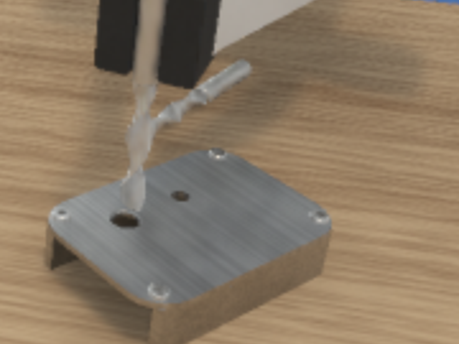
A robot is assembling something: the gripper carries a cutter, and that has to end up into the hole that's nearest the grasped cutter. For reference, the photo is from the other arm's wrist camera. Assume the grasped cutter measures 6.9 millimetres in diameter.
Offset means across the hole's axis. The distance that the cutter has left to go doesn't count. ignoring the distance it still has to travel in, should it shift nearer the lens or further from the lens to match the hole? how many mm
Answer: nearer the lens, 4 mm
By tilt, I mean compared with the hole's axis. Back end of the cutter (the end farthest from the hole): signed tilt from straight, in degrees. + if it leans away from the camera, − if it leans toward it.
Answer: -2°
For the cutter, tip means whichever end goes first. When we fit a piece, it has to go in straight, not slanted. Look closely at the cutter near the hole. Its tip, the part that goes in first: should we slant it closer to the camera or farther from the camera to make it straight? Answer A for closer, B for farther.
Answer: A
